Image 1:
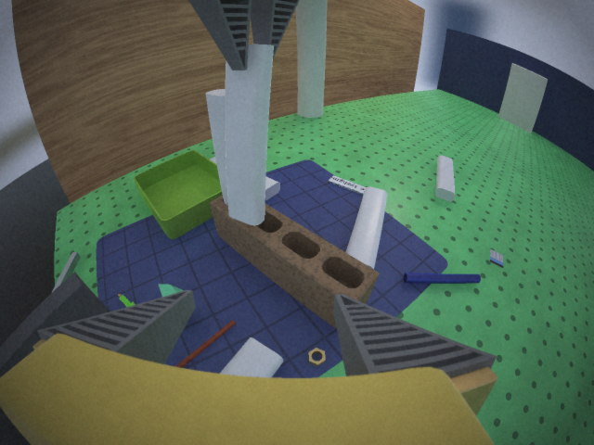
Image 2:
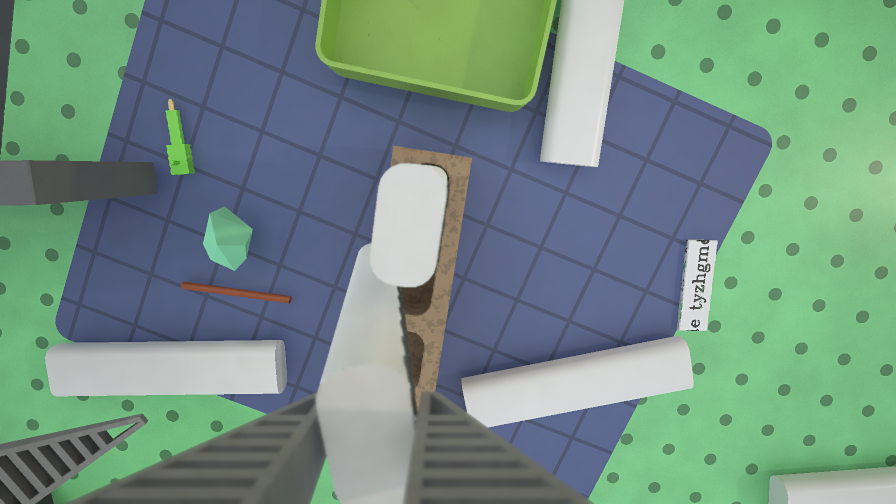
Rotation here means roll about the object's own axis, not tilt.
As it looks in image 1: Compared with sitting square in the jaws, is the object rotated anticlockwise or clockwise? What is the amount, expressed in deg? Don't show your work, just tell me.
Anticlockwise, 8°
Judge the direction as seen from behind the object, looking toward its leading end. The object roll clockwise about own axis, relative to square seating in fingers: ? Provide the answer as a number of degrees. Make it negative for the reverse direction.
-8
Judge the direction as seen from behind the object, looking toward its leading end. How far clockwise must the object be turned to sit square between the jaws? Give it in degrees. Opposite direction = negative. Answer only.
+8
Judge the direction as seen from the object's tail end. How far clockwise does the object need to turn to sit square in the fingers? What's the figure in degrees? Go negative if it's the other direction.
+8
